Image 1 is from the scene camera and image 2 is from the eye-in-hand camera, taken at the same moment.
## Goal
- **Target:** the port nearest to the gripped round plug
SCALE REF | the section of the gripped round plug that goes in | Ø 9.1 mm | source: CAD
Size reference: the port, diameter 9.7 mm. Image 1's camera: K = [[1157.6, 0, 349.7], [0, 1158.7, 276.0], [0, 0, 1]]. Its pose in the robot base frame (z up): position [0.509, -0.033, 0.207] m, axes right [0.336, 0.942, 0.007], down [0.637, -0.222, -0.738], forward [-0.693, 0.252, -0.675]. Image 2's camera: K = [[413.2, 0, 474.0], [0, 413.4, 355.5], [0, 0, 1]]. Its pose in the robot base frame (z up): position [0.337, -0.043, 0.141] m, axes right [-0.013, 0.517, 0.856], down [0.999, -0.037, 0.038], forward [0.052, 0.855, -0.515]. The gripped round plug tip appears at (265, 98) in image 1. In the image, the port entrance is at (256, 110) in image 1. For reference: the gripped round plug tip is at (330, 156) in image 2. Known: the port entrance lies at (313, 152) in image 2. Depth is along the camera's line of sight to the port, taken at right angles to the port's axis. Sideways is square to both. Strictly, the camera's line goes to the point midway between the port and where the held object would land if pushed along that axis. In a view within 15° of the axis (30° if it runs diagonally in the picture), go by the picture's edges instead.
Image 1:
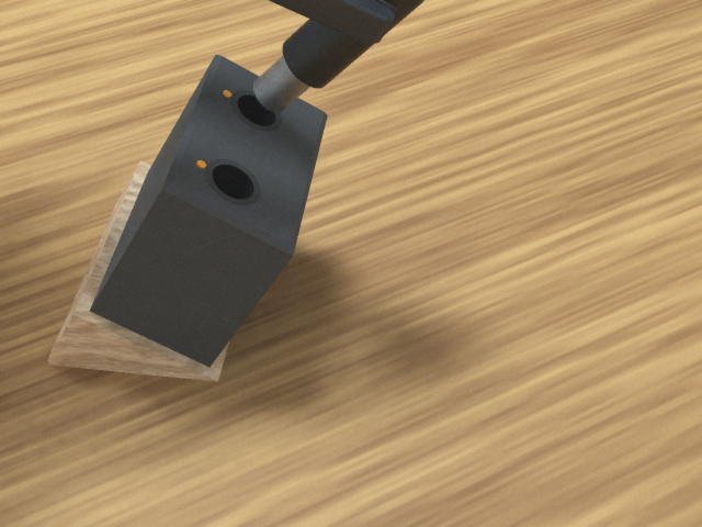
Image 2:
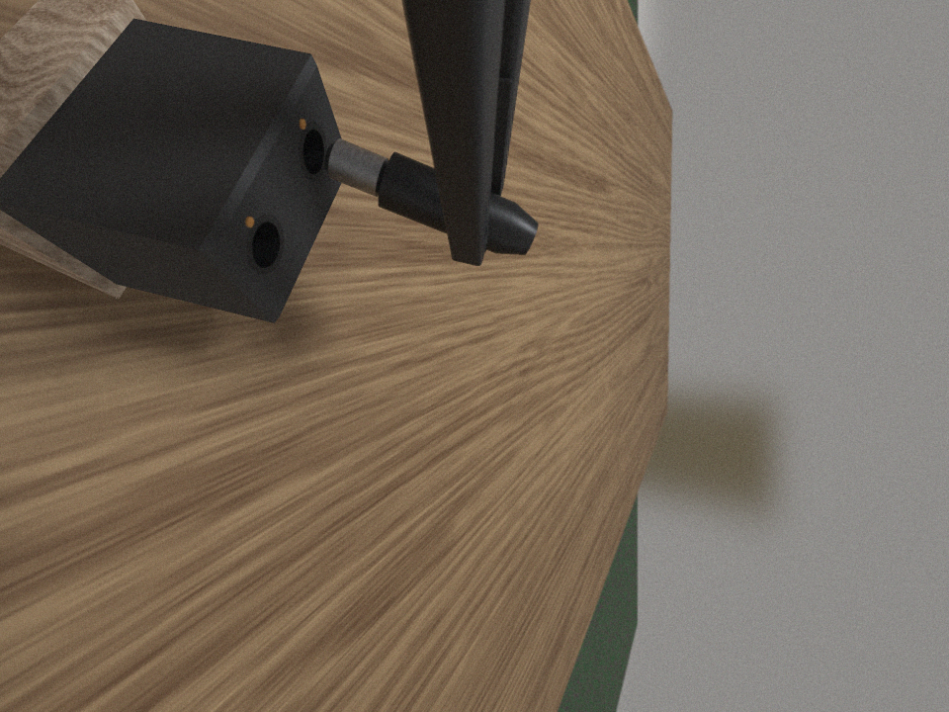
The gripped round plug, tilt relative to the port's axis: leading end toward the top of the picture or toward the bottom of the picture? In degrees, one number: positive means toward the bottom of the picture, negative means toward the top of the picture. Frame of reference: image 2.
-10

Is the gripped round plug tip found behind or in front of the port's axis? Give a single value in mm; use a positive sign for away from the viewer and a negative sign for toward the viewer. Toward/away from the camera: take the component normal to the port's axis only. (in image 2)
0.2

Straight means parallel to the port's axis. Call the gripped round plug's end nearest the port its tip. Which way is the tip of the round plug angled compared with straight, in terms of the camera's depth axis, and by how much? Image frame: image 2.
Toward the camera, 9°

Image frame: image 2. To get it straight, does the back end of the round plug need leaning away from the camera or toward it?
Toward the camera
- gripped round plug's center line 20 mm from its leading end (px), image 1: (323, 47)
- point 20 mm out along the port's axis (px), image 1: (296, 46)
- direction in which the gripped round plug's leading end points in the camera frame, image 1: [-0.67, 0.47, 0.58]
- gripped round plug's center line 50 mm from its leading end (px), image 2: (525, 236)
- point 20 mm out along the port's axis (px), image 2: (395, 169)
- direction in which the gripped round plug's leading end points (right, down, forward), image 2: [-0.93, -0.34, -0.14]
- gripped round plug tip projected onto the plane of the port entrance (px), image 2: (314, 153)
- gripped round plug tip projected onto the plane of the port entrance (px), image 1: (257, 111)
